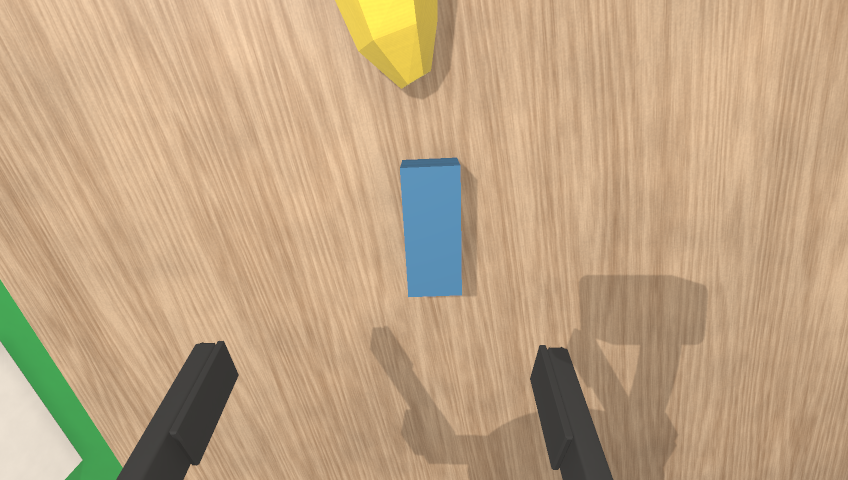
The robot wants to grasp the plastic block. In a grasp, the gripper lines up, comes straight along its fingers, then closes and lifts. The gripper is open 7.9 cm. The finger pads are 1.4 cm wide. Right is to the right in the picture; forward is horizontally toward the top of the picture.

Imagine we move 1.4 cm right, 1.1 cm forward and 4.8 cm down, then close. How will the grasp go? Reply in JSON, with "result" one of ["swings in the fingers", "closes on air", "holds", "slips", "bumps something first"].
{"result": "closes on air"}

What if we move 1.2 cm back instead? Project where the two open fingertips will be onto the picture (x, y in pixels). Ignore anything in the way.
(240, 394) and (529, 397)

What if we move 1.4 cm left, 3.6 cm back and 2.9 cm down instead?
(248, 388) and (466, 391)

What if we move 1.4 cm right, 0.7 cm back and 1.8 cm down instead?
(307, 339) and (560, 342)

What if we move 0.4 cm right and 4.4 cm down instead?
(298, 281) and (514, 283)

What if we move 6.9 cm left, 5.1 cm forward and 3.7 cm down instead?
(28, 140) and (290, 144)

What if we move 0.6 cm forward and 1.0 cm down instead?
(245, 317) and (526, 320)
